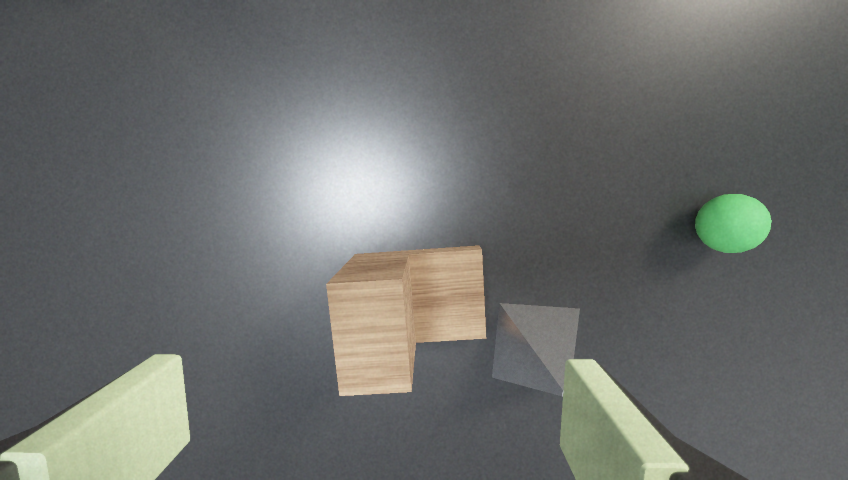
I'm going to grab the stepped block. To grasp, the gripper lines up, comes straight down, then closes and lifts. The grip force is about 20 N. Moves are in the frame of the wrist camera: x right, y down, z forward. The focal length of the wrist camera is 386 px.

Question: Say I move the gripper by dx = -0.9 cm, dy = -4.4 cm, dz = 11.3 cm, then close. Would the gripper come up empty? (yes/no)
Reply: yes

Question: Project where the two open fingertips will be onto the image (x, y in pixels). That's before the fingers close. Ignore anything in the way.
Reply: (295, 236) and (472, 237)

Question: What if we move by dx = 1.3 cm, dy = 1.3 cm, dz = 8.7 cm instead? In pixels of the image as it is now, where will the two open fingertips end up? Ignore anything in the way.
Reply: (321, 351) and (523, 353)

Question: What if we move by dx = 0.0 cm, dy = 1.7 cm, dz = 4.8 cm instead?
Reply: (262, 392) and (517, 396)

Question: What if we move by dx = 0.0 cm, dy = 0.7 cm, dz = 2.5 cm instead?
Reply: (233, 388) and (534, 392)

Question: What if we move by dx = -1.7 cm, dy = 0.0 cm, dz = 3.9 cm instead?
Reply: (206, 354) and (477, 358)

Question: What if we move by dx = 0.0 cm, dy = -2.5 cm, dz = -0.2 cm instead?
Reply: (182, 306) and (564, 309)

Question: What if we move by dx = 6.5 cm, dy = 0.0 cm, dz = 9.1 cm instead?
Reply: (427, 323) and (626, 325)

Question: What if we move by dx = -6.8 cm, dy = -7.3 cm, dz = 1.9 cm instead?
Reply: (9, 142) and (321, 143)

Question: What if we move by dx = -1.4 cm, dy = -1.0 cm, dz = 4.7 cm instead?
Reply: (226, 323) and (481, 326)
